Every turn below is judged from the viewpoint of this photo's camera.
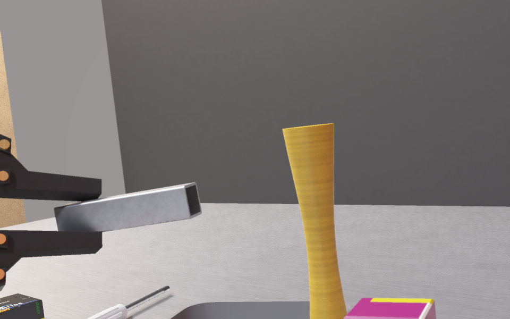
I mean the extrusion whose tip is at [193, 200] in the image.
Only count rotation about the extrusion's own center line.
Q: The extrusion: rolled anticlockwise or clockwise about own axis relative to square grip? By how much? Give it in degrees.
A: 21.9 deg anticlockwise
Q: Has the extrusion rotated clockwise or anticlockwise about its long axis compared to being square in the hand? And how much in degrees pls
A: 21.9 deg anticlockwise
